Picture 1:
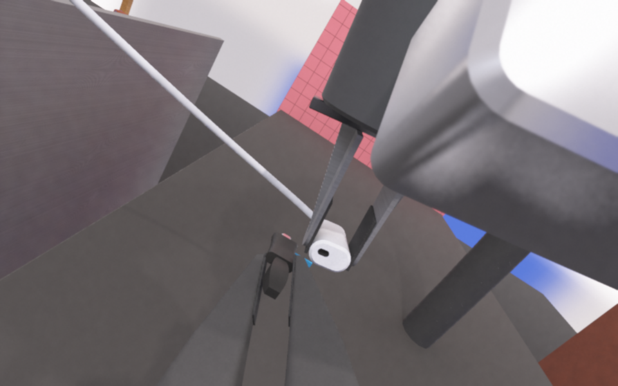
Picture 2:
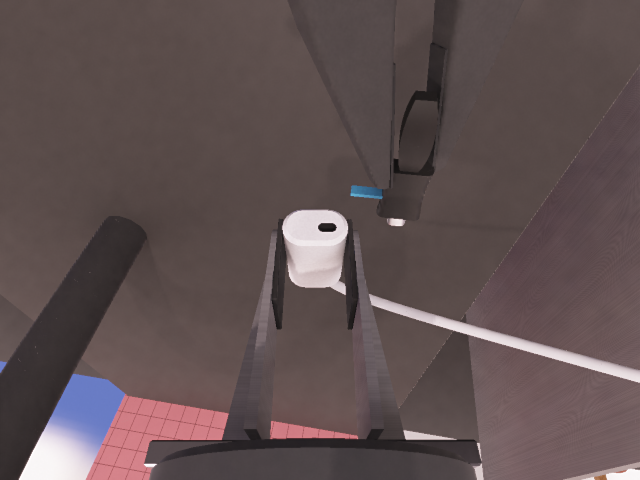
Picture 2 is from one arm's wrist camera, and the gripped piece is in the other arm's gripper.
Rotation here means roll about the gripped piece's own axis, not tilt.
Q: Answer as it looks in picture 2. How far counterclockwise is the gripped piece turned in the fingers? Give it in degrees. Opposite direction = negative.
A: -30

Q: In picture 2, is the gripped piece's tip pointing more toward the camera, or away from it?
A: away
